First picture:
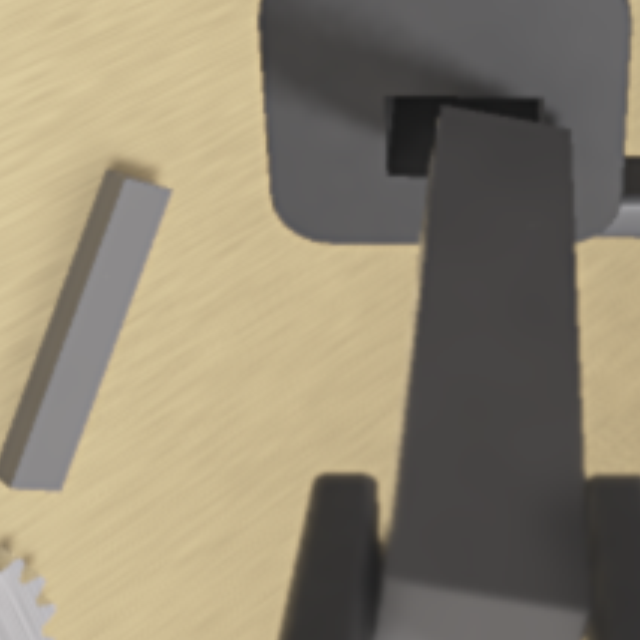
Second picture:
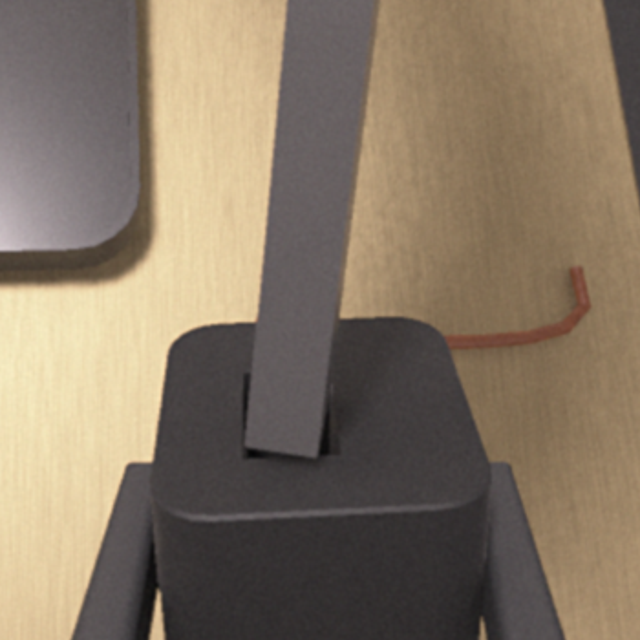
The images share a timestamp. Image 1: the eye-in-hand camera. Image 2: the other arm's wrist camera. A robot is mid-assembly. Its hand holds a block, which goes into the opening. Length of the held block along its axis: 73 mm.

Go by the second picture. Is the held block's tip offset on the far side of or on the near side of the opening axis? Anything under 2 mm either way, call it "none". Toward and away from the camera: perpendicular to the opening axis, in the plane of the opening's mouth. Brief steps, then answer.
The second picture: tip at (290, 417), opening at (288, 411)
The first picture: tip at (499, 146), opening at (464, 137)
Let g be the gap along the axis, d the offset away from the second picture's camera, and s the offset to the right in the second picture
s ≈ 0.1 mm
In the second picture it looks -0.7 mm out along the axis: 0.83 g + 0.56 d = -0.7
In the first picture it looks 3.8 mm across the axis (right is positive): -1.0 d = 3.8
Solving: g = 1.7 mm, d = -3.8 mm
Final answer: near side
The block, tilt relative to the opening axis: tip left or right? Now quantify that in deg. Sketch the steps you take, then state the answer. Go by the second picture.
Tip at (290, 417)
30 mm back along its center line: (318, 159)
If it were straight, that would be at (283, 161)
The difference has a component of 35.2 px right
At about 10.13 px/mm, that's 35.2 / 10.13 = 3.5 mm
Its back end leans asin(3.5 / 30) = 7° that way, so its tip points left
Final answer: 7° left
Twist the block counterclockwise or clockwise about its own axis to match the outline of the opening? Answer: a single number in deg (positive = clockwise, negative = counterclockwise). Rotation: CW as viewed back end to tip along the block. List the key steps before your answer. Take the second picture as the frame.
Across its tip, its midline runs from (256, 412) to (323, 422)
Matched to the opening, that would run from (255, 415) to (324, 419)
So it's rolled about 10° clockwise
Final answer: -10
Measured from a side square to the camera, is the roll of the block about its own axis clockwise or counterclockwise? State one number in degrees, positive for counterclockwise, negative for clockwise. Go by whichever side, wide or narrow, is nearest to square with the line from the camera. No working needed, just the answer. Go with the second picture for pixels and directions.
-5
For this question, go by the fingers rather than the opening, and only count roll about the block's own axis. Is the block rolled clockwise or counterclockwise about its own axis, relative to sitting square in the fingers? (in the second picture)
clockwise
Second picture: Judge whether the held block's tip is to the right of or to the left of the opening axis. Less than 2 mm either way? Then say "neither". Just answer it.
neither
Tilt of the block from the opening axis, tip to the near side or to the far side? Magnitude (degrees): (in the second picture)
2° to the near side
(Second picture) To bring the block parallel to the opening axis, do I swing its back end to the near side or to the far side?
near side
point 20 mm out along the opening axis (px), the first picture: (461, 250)
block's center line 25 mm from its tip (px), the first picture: (494, 268)
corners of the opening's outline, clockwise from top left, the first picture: (384, 96), (544, 96), (542, 177), (386, 177)
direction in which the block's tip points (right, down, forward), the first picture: [0.02, -0.40, 0.92]
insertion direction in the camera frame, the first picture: [-0.01, -0.50, 0.87]
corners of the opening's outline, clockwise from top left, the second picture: (242, 373), (329, 369), (341, 455), (242, 459)
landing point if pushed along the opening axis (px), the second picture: (290, 431)
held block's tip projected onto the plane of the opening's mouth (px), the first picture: (499, 137)
